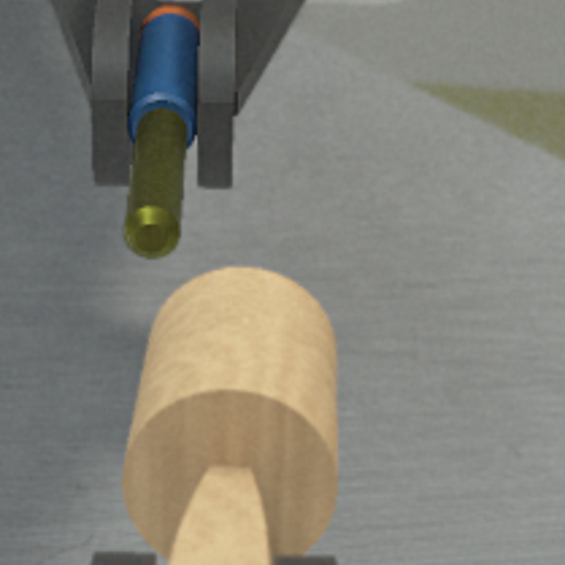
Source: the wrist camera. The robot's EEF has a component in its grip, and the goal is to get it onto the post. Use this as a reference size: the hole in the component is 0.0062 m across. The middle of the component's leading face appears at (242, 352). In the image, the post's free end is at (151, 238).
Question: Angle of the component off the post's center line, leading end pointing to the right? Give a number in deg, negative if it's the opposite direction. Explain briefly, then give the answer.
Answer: Leading end at (242, 352)
30 mm back along its center line: (226, 518)
If it were straight, that would be at (242, 531)
The difference has a component of 16.9 px to the left
At about 12.88 px/mm, that's 16.9 / 12.88 = 1.3 mm
Its tail end leans asin(1.3 / 30) = 2° that way, so its leading end points to the right
So: 2
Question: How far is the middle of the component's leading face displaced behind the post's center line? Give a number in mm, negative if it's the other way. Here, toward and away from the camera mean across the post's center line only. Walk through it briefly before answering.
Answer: Leading end at (242, 352), post at (151, 238)
Gap along the axis ≈ 15.6 mm
Pushed straight on, it lands at (242, 279)
Its miss has a component of 36.7 px away from the viewer
Scale that way ≈ 9.22 px/mm
Offset = 36.7 / 9.22 = 4.0 mm
So: 4.0
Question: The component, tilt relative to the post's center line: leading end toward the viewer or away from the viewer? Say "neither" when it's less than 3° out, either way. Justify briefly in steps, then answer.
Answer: Leading end at (242, 352)
30 mm back along its center line: (226, 518)
If it were straight, that would be at (242, 531)
The difference has a component of 12.5 px toward the viewer
At about 10.91 px/mm, that's 12.5 / 10.91 = 1.1 mm
Its tail end leans asin(1.1 / 30) = 2° that way, so its leading end points away from the viewer
So: neither
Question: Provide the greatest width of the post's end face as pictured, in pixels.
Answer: 32 px
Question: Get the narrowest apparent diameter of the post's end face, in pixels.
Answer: 29 px
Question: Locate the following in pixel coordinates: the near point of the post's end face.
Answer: (151, 223)
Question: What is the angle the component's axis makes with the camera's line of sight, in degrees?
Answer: 25°
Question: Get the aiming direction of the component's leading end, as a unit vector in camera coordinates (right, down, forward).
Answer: [0.04, -0.41, 0.91]
